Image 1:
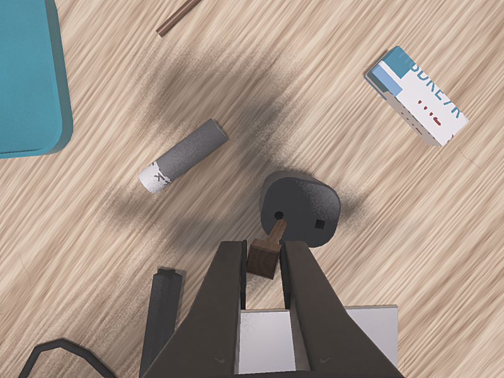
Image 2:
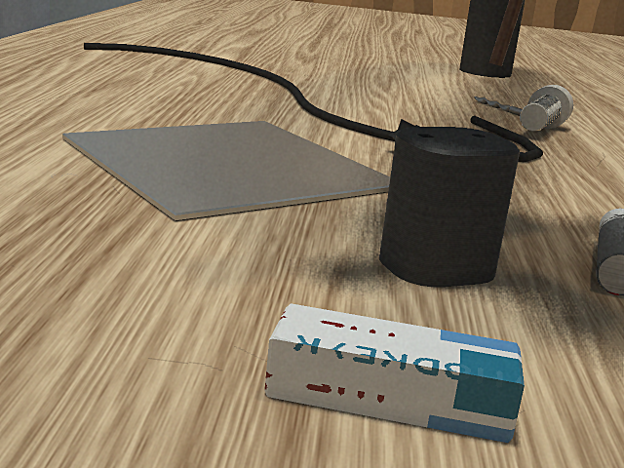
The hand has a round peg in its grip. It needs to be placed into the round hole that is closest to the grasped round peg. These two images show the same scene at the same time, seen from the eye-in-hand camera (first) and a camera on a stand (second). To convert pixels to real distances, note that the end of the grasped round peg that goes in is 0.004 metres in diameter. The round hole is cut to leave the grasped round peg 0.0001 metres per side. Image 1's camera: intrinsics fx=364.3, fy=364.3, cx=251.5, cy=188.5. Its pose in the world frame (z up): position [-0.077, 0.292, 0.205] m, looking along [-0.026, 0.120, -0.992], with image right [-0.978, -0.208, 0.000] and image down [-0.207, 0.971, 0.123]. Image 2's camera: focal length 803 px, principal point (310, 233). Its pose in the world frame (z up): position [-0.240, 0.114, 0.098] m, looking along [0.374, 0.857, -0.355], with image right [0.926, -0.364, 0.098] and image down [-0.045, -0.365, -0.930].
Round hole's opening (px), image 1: (279, 215)
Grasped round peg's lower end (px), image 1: (281, 224)
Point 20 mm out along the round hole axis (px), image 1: (282, 225)
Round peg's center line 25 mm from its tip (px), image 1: (273, 239)
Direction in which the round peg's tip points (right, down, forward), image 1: [0.18, -0.10, 0.98]
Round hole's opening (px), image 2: (478, 135)
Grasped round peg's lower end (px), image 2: (495, 64)
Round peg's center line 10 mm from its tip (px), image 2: (506, 31)
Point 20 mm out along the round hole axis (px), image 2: (490, 71)
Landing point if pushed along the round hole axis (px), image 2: (482, 136)
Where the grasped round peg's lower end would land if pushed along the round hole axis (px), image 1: (277, 213)
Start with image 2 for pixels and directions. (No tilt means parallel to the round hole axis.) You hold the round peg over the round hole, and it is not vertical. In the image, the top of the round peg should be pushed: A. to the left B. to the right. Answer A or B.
A
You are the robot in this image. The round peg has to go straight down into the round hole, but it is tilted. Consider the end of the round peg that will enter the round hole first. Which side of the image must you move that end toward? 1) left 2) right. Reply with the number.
2
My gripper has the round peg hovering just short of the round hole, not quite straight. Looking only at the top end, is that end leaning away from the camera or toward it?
Away from the camera.
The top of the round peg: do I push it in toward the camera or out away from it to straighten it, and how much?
In toward the camera, 7.1 degrees
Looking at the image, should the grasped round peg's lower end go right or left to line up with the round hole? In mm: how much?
Left, 1.2 mm
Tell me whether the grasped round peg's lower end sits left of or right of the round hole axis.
Right
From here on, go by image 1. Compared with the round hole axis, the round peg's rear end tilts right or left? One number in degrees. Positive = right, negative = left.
-10.6
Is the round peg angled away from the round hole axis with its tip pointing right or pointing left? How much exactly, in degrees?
Right, 10.6°
